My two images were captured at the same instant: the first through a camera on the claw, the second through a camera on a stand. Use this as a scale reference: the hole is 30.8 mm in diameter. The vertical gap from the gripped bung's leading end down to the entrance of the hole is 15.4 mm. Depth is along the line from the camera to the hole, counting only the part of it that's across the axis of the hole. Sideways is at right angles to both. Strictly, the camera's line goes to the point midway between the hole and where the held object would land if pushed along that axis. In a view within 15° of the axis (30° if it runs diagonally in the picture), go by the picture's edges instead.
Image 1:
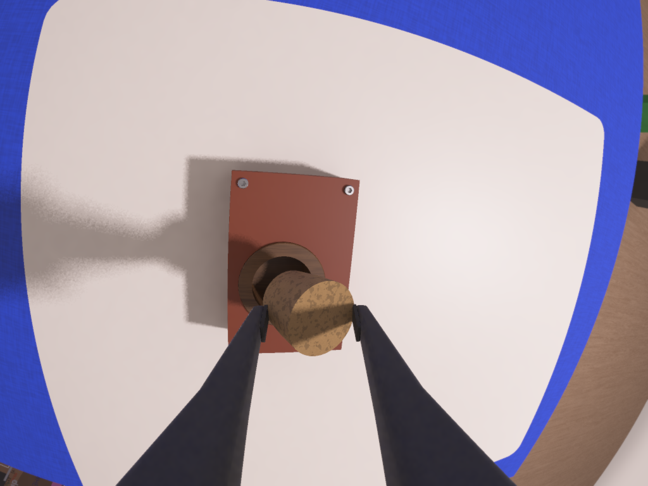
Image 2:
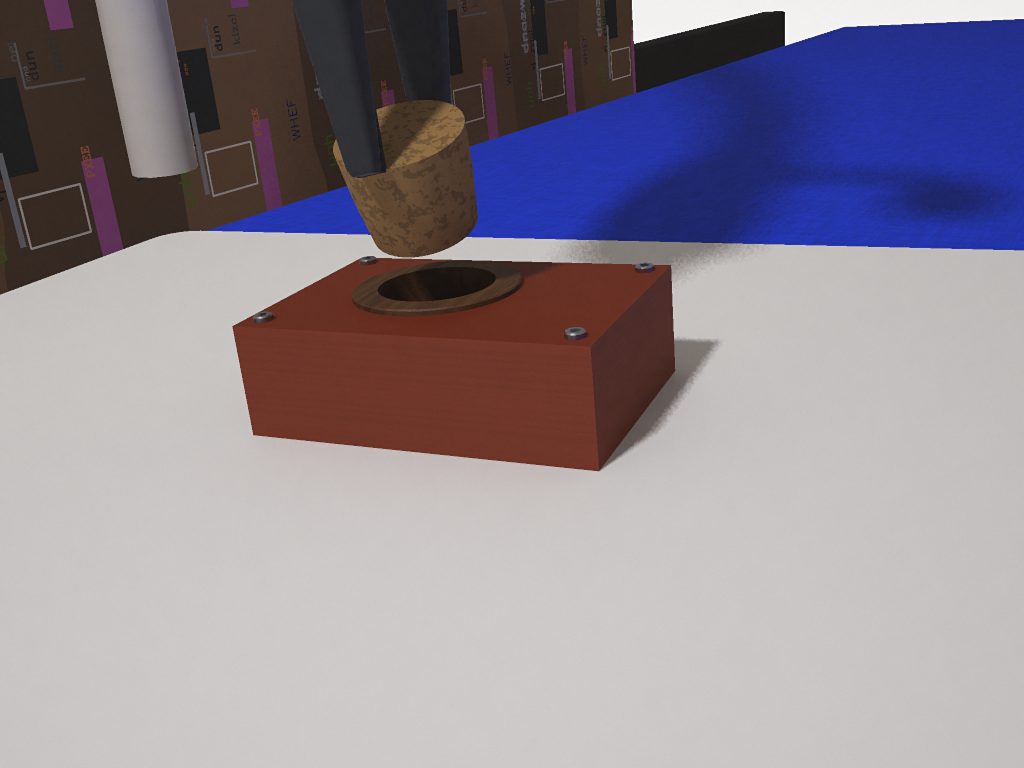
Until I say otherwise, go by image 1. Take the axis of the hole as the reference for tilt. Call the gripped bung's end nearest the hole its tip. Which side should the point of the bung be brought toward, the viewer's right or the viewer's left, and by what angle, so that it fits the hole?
The viewer's right, 19°

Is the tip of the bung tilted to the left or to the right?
The tip is tilted to the left.

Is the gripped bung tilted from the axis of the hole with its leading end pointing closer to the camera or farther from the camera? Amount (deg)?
8° closer

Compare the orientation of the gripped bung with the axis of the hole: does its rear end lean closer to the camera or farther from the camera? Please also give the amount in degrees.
8° farther

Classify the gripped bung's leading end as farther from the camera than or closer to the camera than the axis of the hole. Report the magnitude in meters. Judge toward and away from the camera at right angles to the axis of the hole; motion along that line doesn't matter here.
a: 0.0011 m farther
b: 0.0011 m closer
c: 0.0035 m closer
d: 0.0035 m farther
a
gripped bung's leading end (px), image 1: (289, 299)
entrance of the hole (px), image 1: (282, 286)
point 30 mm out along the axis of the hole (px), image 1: (293, 310)
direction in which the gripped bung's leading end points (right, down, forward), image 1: [-0.58, -0.17, 0.79]
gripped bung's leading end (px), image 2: (425, 225)
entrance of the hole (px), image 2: (436, 283)
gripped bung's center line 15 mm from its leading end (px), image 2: (410, 175)
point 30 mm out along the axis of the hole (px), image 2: (423, 167)
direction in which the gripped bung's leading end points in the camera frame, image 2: [0.19, 0.74, 0.65]
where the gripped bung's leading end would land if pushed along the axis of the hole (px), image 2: (432, 284)
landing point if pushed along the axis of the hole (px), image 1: (284, 287)
